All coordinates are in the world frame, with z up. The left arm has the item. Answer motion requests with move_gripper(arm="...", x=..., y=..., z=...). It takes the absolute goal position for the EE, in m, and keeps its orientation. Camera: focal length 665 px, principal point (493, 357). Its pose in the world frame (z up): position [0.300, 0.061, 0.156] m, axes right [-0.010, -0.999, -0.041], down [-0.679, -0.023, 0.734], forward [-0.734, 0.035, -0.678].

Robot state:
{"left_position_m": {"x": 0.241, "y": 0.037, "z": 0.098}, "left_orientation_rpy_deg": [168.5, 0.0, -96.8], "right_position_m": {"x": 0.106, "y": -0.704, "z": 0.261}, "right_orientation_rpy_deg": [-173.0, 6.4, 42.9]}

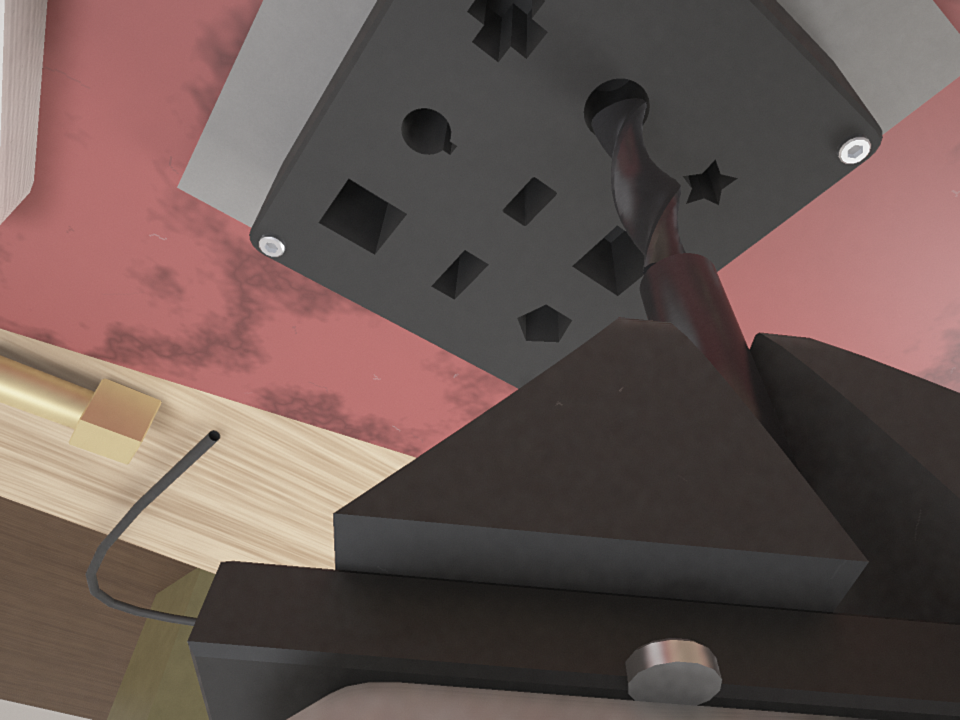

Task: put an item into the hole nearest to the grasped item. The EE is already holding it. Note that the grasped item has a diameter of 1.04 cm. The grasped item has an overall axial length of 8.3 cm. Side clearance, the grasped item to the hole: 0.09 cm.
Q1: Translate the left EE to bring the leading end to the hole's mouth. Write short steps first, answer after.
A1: Now at {"x": 0.241, "y": 0.037, "z": 0.098}
Move by {"x": -0.001, "y": 0.000, "z": -0.003}
x: 0.241 - 0.001 = 0.240
y: 0.037 + 0.000 = 0.037
z: 0.098 - 0.003 = 0.095
So: move_gripper(arm="left", x=0.240, y=0.037, z=0.095)
